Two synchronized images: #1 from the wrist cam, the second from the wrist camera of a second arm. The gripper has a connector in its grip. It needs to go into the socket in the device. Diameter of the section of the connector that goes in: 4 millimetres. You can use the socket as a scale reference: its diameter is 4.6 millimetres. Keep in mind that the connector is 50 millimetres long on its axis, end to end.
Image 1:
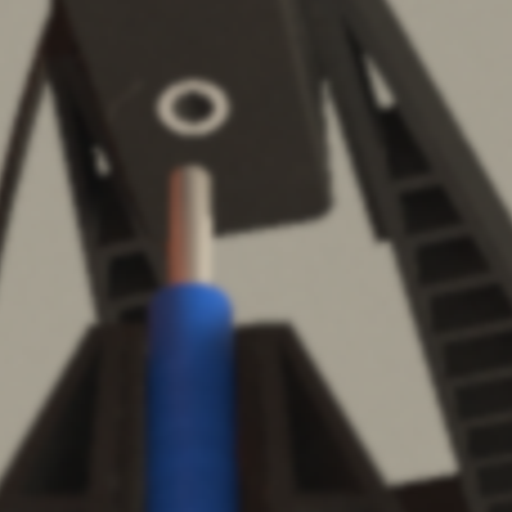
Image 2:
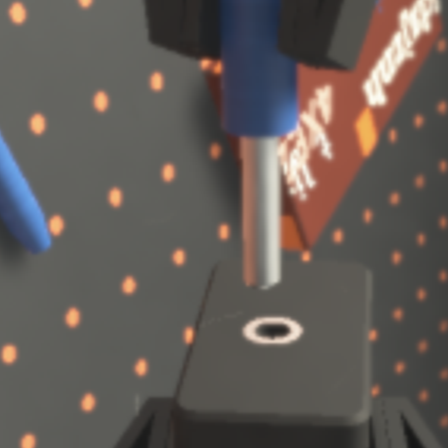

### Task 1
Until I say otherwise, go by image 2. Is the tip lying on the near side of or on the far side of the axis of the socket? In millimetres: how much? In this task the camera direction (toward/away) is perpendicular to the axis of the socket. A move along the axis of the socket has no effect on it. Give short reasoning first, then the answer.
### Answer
Image 2: tip at (261, 283), socket at (272, 330)
Image 1: tip at (189, 177), socket at (193, 107)
Let g be the gap along the axis, d the offset away from image 2's camera, and s the offset to the right in image 2
s ≈ -1.2 mm
In image 2 it looks 5.4 mm out along the axis: 0.89 g + 0.45 d = 5.4
In image 1 it looks 6.9 mm out along the axis: 0.66 g - 0.72 d - 0.23 s = 6.9
Solving: g = 7.3 mm, d = -2.5 mm
=> Near side, 2.5 mm

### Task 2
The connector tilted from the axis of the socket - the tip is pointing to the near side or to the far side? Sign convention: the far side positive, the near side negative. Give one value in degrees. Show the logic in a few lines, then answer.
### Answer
If it were straight, the connector would be seen about 66° from end-on
It's seen about 66° from end-on
Its rear end leans 66 - 66 = 0°
=> 0

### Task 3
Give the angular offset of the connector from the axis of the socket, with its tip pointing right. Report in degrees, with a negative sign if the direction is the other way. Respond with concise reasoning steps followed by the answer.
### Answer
Tip at (261, 283)
20 mm back along its center line: (260, 107)
If it were straight, that would be at (260, 107)
The difference has a component of 0.0 px left
At about 9.46 px/mm, that's 0.0 / 9.46 = 0.0 mm
Its rear end leans asin(0.0 / 20) = 0° that way
=> 0

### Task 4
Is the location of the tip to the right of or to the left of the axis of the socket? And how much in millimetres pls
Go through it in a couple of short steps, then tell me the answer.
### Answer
Tip at (261, 283), socket at (272, 330)
Gap along the axis ≈ 7.3 mm
Pushed straight in, it lands at (262, 340)
Its miss has a component of 10.4 px left
Scale that way ≈ 8.31 px/mm
Offset = 10.4 / 8.31 = 1.3 mm
=> Left, 1.3 mm
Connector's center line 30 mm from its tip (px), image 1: (191, 411)
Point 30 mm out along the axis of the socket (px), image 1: (195, 329)
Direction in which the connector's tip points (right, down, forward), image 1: [-0.01, -0.79, 0.61]
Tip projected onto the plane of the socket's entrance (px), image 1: (189, 128)
